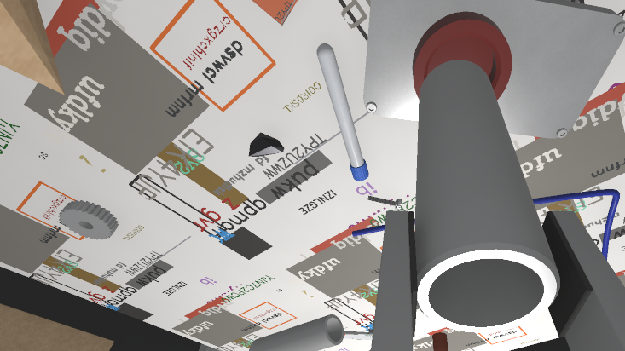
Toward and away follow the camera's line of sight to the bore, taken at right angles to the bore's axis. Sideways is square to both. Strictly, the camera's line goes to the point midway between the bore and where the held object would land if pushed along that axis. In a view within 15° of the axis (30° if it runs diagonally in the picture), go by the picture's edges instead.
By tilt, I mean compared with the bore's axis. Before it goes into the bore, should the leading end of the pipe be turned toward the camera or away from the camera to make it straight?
toward
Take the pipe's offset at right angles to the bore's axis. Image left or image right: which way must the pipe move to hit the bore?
Image right
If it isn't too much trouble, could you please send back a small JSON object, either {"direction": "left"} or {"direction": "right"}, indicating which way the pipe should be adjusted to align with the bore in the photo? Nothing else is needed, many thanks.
{"direction": "right"}
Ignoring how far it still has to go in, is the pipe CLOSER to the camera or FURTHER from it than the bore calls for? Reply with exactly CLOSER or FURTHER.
FURTHER
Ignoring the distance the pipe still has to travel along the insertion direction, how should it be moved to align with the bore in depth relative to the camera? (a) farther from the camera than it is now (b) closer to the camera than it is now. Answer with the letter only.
b
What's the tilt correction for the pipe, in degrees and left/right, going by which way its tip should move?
2° left
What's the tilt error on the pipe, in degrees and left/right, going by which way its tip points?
2° right
